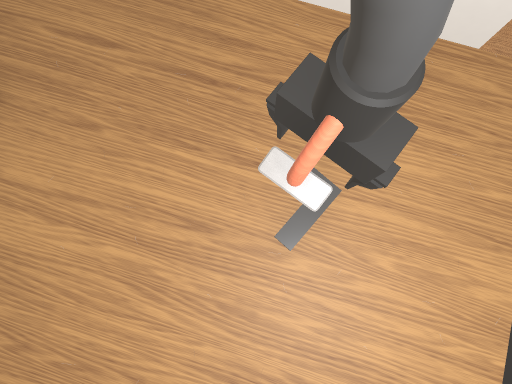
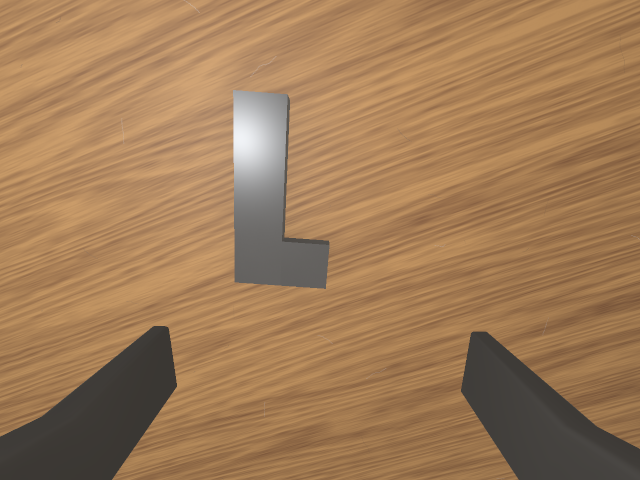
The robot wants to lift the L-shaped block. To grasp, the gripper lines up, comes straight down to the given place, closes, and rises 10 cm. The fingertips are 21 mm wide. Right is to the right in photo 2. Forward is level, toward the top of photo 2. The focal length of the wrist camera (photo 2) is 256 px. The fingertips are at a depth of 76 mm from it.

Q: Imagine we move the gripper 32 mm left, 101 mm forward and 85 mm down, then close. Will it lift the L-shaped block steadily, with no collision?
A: Yes

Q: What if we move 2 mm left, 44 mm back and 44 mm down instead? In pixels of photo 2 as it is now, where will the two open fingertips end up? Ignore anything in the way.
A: (229, 373) and (401, 376)

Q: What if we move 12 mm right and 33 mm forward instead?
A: (201, 250) and (529, 255)

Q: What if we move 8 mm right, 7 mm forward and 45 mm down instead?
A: (242, 279) and (431, 282)

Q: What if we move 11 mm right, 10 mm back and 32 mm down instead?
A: (242, 327) and (447, 330)
